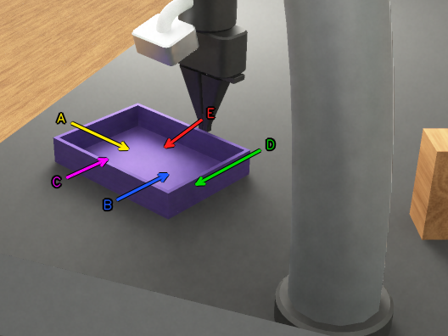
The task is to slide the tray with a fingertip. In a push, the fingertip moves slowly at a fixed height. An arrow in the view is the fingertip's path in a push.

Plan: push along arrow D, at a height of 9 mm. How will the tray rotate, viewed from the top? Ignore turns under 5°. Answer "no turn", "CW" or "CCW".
CW
